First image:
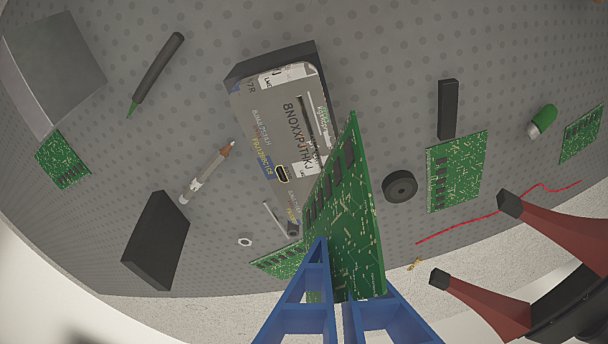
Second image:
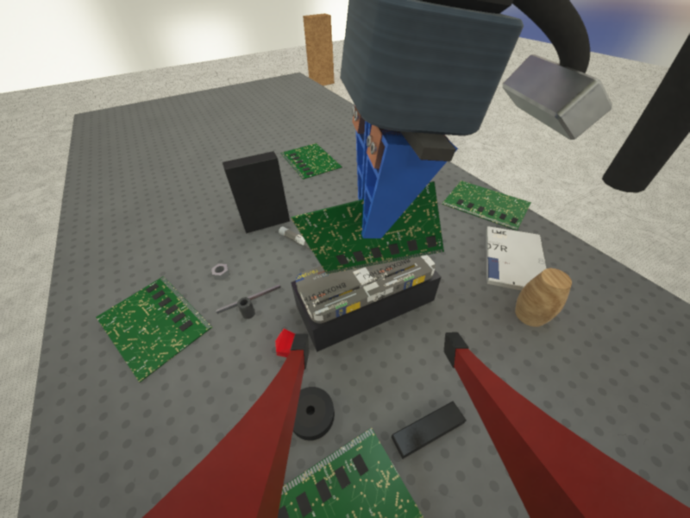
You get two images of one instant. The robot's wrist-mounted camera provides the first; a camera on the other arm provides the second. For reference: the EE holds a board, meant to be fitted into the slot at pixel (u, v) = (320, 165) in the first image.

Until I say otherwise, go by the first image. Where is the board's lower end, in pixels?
x=321, y=173
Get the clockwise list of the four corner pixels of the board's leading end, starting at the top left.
x=348, y=113, x=352, y=114, x=304, y=207, x=302, y=207
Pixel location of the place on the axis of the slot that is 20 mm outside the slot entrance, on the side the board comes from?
x=323, y=187
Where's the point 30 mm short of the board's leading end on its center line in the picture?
x=325, y=225
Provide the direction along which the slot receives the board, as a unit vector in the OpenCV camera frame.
[-0.02, -0.65, 0.76]
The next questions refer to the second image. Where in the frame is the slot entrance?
x=367, y=283
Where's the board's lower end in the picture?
x=382, y=263
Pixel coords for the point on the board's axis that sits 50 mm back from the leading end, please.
x=365, y=220
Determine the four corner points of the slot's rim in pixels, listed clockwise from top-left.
x=316, y=302, x=413, y=264, x=414, y=266, x=317, y=304
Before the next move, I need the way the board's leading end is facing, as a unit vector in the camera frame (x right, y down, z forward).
[0.32, 0.60, 0.73]
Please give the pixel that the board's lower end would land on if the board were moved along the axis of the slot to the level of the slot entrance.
x=381, y=279
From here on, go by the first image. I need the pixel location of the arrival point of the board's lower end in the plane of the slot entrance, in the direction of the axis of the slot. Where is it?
x=318, y=150
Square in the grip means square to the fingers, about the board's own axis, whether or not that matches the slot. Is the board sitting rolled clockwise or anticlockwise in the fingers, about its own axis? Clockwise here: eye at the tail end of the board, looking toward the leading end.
Clockwise
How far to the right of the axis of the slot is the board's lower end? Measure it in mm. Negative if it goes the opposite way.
-0.3
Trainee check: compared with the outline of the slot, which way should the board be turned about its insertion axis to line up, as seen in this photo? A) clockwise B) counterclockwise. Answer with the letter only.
B
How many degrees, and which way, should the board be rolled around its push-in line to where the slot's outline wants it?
27° counterclockwise.
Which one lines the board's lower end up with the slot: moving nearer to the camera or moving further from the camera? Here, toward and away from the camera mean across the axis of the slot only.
Further
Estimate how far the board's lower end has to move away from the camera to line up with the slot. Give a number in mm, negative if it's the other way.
12.1
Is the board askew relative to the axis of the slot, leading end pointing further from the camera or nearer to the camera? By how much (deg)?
Nearer, 18 degrees
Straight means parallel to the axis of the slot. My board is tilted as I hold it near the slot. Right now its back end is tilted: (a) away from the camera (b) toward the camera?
a
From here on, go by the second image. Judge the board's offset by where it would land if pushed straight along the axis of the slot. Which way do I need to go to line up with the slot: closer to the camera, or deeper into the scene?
Closer to the camera.
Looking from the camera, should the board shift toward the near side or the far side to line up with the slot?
Near side
